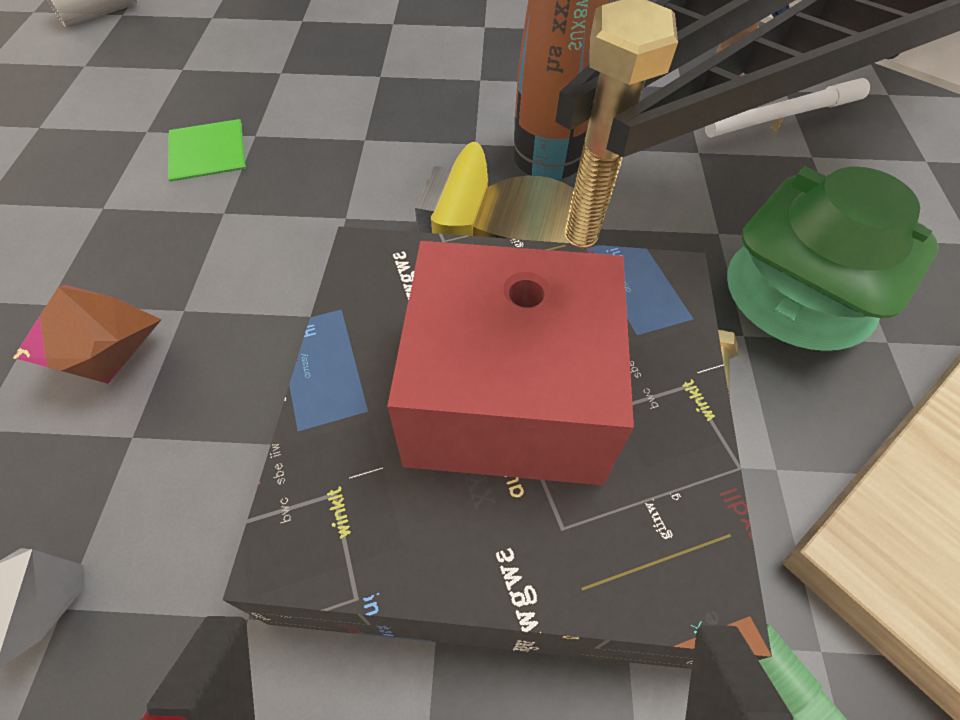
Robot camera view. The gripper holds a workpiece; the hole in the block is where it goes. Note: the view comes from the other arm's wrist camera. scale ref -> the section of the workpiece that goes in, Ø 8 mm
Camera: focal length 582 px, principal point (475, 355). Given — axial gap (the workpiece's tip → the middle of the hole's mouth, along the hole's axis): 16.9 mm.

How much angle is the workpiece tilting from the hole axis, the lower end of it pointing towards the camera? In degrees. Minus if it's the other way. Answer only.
-5
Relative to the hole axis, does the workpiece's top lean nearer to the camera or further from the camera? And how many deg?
5 deg nearer
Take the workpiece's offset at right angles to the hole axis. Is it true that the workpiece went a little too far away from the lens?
Yes
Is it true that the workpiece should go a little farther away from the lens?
No
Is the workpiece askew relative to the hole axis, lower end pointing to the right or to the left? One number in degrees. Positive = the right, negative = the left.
-1
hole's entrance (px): (527, 289)
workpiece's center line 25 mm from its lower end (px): (603, 150)
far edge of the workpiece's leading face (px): (583, 222)
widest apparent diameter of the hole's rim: 36 px
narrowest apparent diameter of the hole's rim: 27 px
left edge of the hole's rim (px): (509, 286)
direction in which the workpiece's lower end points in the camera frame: [-0.01, 0.47, 0.88]
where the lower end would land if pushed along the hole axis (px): (570, 282)
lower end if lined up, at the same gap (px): (532, 242)
